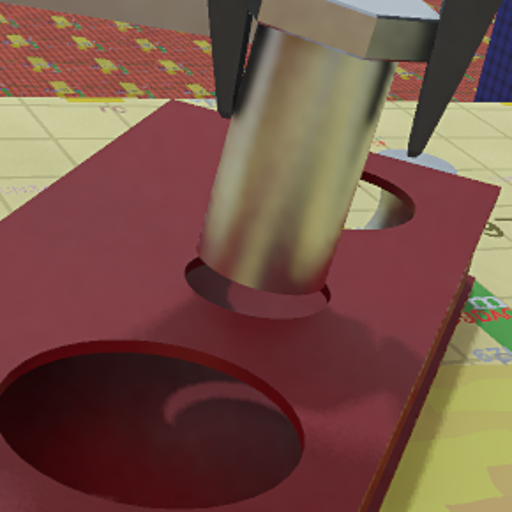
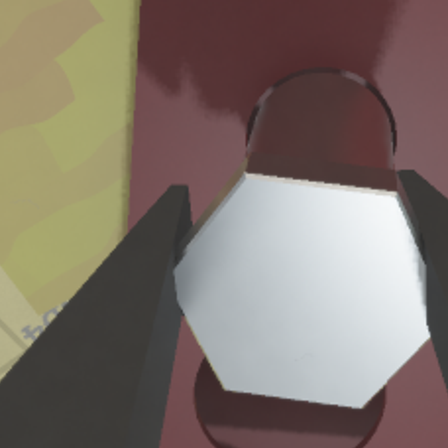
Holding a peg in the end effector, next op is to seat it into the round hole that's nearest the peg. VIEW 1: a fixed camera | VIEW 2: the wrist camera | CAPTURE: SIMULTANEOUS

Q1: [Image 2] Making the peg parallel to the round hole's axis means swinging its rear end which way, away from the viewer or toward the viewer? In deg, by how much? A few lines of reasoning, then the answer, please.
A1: If it were straight, the peg would be seen about 20° from end-on
It's seen about 23° from end-on
Its rear end leans 23 - 20 = 3° away from the viewer, so its tip points toward the viewer
Answer: 3 degrees toward
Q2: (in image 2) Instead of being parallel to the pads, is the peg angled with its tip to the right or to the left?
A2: Right
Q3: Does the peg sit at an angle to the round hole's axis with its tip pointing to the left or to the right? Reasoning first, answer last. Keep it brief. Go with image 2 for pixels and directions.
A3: Tip at [322, 138]
50 mm back along its center line: [308, 275]
If it were straight, that would be at [342, 257]
The difference has a component of 36.4 px to the left
At about 7.09 px/mm, that's 36.4 / 7.09 = 5.1 mm
Its rear end leans asin(5.1 / 50) = 6° that way, so its tip points to the right
Answer: Right
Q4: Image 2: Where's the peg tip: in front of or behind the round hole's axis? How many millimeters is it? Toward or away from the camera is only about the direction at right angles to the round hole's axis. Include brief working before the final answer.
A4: Image 2: tip at [322, 138], round hole at [321, 140]
Image 1: tip at [261, 263], round hole at [257, 283]
Let g be the gap along the axis, d the offset away from image 2's camera, and s the offset to the right in image 2
s ≈ 0.2 mm
In image 2 it looks -0.3 mm out along the axis: 0.34 g + 0.94 d = -0.3
In image 1 it looks 3.9 mm out along the axis: 0.91 g + 0.42 d - 0.02 s = 3.9
Solving: g = 5.3 mm, d = -2.2 mm
Answer: 2.2 mm in front
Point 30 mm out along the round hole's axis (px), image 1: [284, 143]
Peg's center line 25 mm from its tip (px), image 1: [296, 146]
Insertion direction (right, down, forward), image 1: [-0.16, 0.84, 0.52]
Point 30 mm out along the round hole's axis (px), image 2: [331, 200]
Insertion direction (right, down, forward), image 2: [-0.01, -0.30, 0.96]
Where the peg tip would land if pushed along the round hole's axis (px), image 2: [320, 129]
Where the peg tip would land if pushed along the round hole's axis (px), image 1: [256, 287]
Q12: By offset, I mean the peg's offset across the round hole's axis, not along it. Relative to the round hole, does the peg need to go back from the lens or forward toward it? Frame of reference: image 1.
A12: Back from the lens, 2.3 mm.
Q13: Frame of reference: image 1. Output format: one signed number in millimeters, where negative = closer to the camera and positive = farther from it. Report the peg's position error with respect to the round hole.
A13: -2.3
